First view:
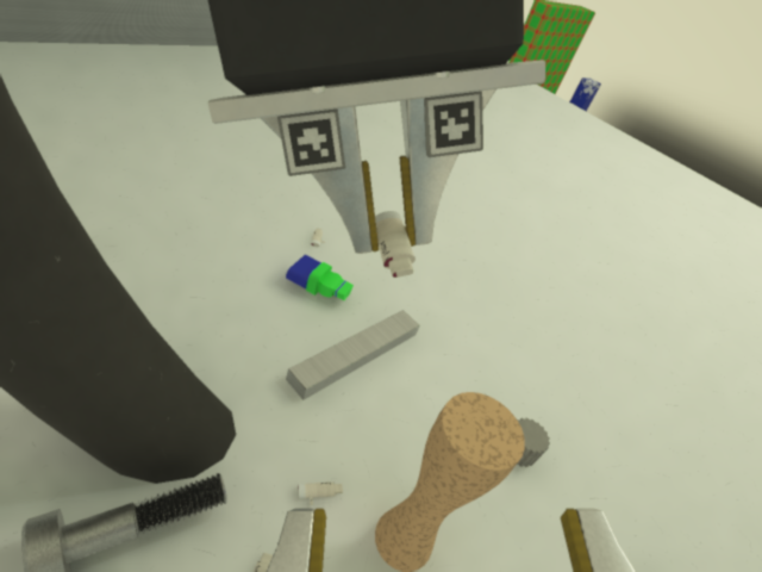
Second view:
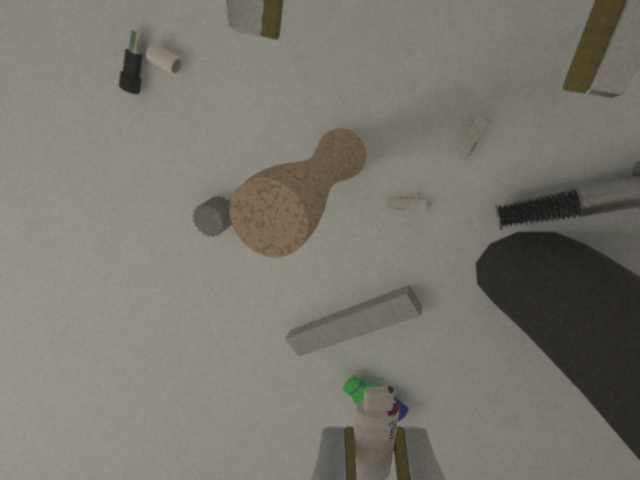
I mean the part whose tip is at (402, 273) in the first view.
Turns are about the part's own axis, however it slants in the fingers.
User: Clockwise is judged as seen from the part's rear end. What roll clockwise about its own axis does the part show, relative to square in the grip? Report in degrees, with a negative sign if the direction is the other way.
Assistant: 4
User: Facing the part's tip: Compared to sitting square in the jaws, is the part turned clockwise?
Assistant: no
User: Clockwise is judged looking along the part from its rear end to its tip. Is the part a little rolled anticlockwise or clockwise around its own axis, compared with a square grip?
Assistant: clockwise
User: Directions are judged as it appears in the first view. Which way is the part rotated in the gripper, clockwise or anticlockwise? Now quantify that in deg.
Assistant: 4° anticlockwise
